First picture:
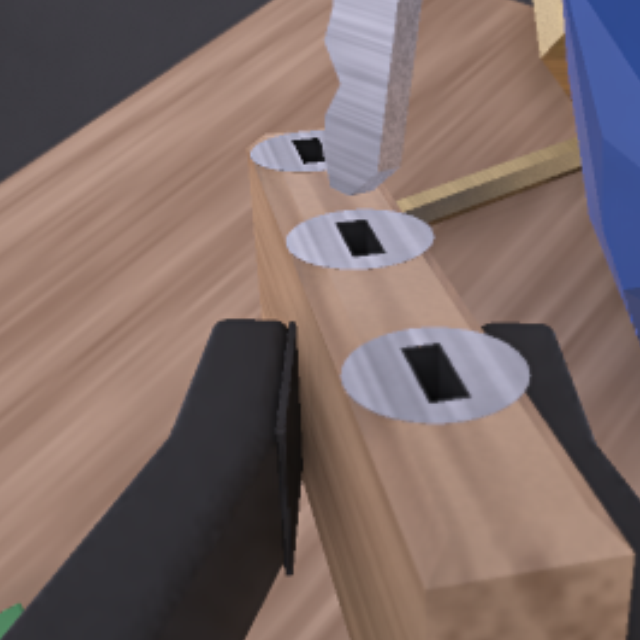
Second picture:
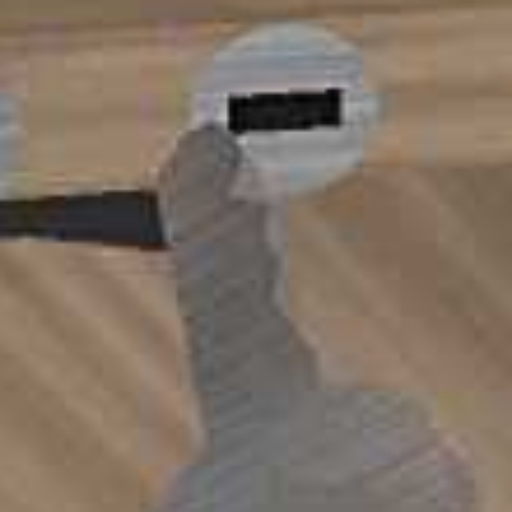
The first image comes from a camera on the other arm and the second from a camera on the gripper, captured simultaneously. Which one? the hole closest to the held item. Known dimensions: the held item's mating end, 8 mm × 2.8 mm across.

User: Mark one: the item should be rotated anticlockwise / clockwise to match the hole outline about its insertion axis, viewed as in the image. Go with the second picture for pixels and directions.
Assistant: clockwise
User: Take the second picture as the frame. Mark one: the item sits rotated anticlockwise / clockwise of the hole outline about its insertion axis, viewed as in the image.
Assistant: anticlockwise
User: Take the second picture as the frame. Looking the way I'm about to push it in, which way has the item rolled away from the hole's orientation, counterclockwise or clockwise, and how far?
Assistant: Counterclockwise, 32.0°.
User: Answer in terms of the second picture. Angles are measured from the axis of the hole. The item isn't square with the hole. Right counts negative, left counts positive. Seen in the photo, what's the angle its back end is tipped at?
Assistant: 2.4°
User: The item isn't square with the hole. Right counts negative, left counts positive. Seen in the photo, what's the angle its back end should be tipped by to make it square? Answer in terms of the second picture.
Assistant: -2.4°
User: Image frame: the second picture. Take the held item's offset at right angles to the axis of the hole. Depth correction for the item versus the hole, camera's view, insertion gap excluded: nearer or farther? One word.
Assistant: farther
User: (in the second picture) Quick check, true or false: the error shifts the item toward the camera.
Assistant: True
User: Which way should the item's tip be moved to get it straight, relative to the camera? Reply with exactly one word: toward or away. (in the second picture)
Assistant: away
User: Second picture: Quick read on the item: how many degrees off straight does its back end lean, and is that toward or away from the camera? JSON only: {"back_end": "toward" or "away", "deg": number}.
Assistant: {"back_end": "away", "deg": 7.9}
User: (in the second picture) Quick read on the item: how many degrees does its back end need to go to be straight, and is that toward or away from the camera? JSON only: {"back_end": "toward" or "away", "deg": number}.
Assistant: {"back_end": "toward", "deg": 7.9}
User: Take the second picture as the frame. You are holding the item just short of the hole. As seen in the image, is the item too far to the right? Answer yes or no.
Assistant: No
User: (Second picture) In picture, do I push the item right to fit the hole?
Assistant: Yes
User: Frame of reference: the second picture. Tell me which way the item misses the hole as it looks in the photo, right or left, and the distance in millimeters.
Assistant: Left, 6 millimeters
